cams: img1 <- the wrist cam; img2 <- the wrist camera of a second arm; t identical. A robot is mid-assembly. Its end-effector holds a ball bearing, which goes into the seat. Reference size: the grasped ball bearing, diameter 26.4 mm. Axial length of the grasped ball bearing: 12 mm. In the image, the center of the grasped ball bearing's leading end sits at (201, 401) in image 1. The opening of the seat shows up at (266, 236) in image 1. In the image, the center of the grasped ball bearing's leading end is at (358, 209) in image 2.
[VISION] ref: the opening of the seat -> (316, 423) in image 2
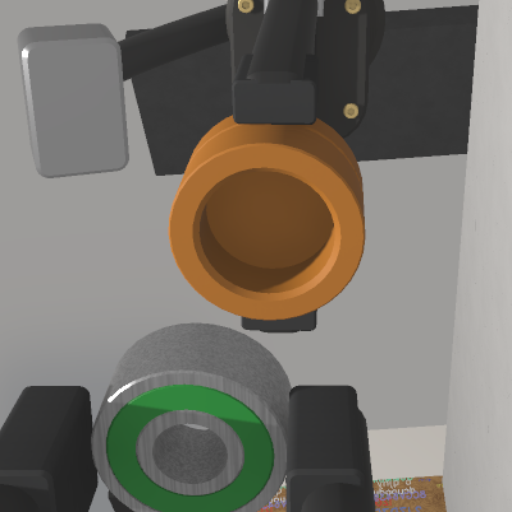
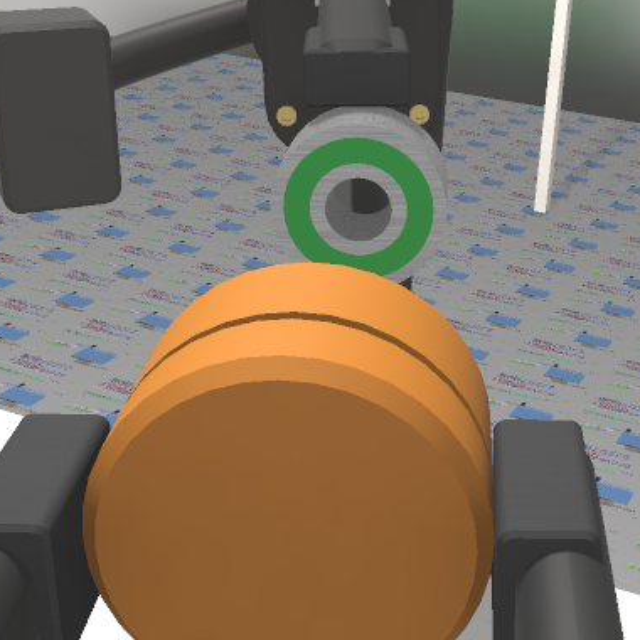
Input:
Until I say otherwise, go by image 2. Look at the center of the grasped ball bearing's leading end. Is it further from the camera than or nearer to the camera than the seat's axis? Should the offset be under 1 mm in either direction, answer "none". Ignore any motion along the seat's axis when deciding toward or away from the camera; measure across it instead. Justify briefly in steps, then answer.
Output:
Image 2: leading end at (358, 209), seat at (316, 423)
Image 1: leading end at (201, 401), seat at (266, 236)
Let g be the gap along the axis, d the offset away from image 2's camera, and s the offset to the right in image 2
s ≈ -1.1 mm
In image 2 it looks 31.9 mm out along the axis: 0.5 g - 0.87 d - 0.01 s = 31.9
In image 1 it looks -5.3 mm across the axis (right is positive): 0.92 d + 0.39 s = -5.3
Solving: g = 54.6 mm, d = -5.3 mm
So: nearer
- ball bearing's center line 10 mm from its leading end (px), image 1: (192, 444)
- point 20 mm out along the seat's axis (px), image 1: (258, 285)
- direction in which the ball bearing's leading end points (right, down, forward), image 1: [0.02, -0.45, 0.89]
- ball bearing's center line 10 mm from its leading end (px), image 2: (363, 188)
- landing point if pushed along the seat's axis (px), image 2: (316, 378)
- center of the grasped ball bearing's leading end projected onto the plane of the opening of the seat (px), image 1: (238, 237)
